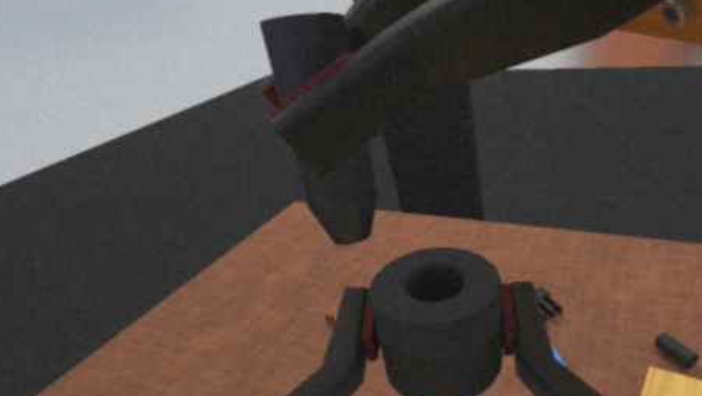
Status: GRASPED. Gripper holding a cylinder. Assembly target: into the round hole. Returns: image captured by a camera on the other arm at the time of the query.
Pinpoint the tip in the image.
(352, 238)
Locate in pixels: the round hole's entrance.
(435, 281)
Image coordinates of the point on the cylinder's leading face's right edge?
(370, 235)
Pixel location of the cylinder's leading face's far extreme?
(352, 232)
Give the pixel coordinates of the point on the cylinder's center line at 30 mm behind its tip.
(310, 54)
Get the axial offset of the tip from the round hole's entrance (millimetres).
17 mm
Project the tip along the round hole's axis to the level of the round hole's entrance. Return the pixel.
(368, 311)
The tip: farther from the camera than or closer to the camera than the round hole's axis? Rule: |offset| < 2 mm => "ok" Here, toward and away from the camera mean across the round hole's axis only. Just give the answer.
Closer
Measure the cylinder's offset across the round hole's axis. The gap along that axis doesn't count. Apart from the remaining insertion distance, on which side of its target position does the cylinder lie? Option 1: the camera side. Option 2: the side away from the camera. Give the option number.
1
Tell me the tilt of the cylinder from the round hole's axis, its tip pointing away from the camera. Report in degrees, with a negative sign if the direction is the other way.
-12
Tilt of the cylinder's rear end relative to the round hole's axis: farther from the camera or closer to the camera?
Farther
